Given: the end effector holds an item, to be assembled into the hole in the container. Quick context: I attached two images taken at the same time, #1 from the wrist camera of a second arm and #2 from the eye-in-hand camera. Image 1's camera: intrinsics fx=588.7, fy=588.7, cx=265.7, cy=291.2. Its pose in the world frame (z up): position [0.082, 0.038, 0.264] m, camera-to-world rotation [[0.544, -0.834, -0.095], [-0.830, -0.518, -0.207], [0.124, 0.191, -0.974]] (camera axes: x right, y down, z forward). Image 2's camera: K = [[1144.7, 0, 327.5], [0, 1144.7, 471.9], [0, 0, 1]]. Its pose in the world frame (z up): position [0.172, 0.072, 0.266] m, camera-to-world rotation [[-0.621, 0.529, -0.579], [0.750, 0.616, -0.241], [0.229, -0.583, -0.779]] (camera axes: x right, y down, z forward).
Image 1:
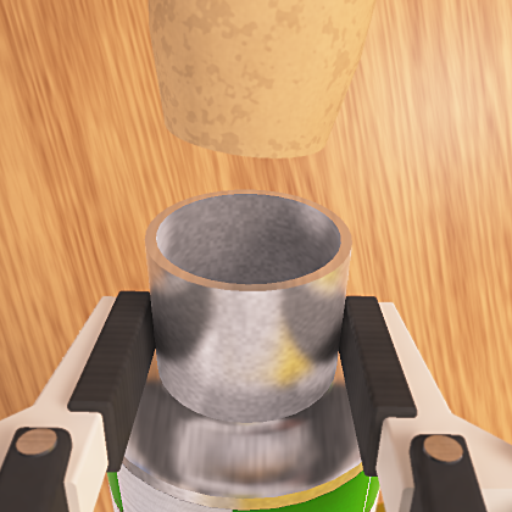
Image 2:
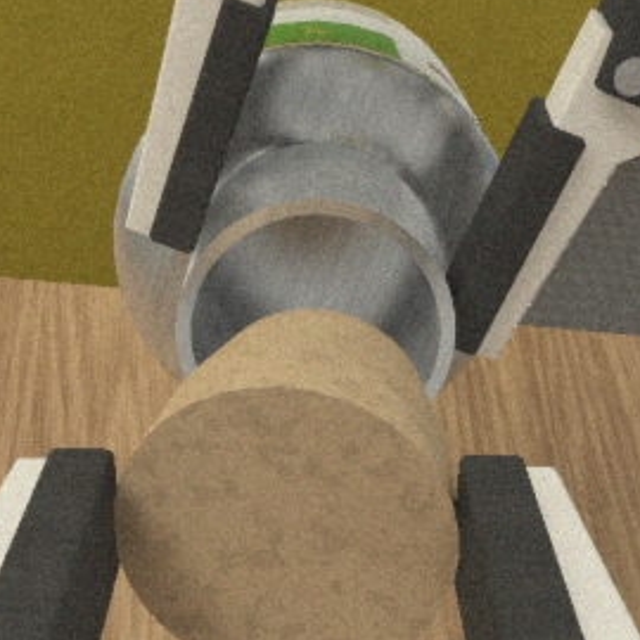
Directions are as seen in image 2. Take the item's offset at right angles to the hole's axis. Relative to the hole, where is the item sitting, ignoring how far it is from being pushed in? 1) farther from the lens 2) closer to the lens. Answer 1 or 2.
1
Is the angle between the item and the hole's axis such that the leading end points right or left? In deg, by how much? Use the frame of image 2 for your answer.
7° right
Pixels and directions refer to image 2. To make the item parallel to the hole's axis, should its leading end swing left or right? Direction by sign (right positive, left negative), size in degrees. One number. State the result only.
-7
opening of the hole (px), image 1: [249, 233]
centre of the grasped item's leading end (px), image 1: [246, 130]
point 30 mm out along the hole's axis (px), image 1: [251, 51]
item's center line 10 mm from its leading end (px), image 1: [253, 64]
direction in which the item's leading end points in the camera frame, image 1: [-0.13, 0.85, 0.51]
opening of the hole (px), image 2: [315, 337]
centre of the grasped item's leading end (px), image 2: [315, 413]
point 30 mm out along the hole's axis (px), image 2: [316, 447]
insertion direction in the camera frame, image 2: [-0.01, -0.49, 0.87]
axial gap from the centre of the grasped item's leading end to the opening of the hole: 17.5 mm
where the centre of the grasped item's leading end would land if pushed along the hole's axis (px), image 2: [315, 352]
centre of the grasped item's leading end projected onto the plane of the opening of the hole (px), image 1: [245, 227]
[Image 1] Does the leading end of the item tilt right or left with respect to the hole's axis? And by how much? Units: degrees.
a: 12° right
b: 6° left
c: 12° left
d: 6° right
b
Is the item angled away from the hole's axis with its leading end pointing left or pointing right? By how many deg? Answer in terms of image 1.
6° left
